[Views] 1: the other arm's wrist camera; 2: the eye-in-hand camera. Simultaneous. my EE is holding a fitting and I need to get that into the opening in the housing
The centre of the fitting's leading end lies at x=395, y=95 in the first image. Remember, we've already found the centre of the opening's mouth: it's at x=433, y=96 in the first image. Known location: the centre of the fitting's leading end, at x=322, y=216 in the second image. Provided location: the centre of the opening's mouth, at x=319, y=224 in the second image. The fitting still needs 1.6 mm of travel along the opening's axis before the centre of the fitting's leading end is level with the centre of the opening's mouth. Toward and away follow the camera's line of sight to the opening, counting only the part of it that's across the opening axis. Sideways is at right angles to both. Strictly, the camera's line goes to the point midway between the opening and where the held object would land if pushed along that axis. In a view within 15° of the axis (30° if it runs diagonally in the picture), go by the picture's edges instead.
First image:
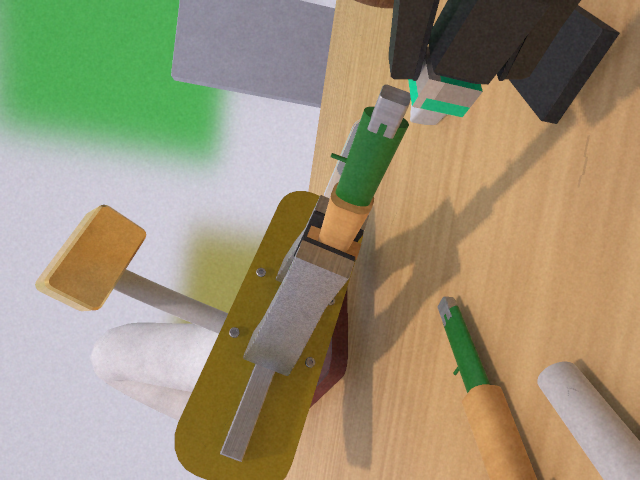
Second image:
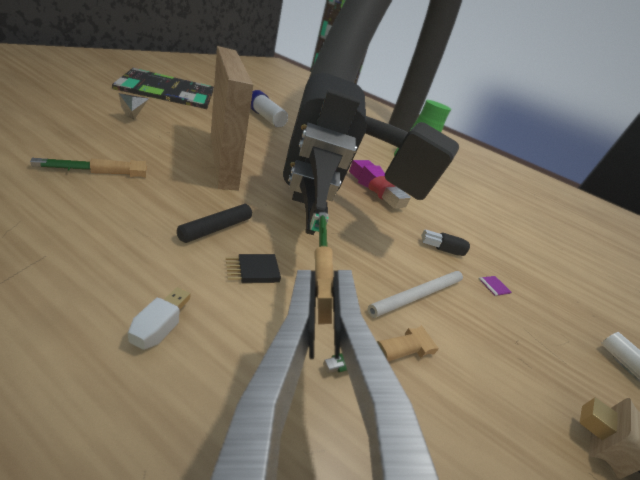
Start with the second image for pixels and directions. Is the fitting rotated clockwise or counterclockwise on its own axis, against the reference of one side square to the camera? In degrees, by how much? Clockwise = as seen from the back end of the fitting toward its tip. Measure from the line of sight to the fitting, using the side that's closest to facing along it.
Hard to tell from this view: somewhere between 8° clockwise and 20° counterclockwise. A closer look or another angle would help.
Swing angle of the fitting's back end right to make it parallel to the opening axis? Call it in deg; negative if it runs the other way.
1
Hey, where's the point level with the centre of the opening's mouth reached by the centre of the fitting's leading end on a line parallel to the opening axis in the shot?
x=322, y=214
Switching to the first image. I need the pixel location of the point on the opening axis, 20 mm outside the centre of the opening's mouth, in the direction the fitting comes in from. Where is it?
x=390, y=161
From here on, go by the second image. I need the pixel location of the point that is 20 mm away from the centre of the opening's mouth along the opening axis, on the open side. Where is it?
x=319, y=243
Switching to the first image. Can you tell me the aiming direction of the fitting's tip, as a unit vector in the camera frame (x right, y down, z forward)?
[0.17, -0.48, -0.86]
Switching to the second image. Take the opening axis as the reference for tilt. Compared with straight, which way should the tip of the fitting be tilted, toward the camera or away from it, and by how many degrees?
Away from the camera, 5°
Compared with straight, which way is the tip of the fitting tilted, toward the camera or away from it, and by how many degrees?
Toward the camera, 5°
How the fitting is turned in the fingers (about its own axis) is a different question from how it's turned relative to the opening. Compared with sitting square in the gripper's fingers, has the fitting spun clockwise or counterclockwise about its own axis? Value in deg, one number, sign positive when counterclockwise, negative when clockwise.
0
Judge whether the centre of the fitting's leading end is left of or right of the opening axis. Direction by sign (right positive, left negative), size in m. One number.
0.0022
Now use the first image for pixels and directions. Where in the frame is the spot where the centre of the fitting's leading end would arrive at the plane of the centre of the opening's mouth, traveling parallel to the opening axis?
x=399, y=88
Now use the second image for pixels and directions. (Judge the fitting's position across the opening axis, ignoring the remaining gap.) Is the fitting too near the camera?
Yes
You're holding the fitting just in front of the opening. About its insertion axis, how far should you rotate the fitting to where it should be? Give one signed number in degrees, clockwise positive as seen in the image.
+18°
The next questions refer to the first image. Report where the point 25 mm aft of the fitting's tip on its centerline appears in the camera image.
x=361, y=175
